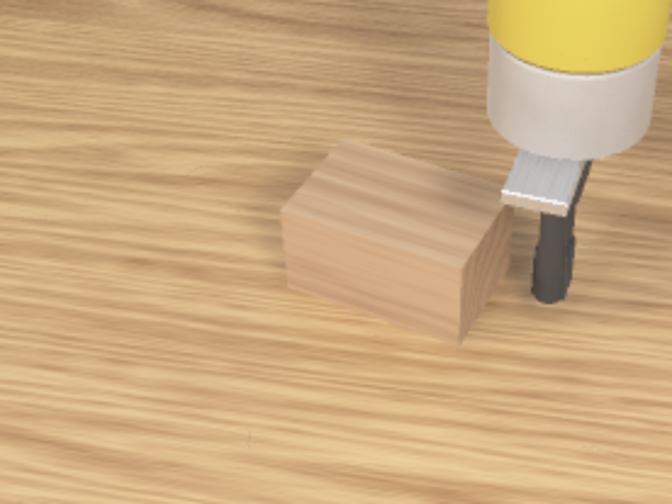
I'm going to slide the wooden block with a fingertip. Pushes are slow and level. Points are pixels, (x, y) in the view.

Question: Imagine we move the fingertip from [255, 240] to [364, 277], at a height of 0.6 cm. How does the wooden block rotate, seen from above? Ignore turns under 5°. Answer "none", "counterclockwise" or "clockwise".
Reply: counterclockwise
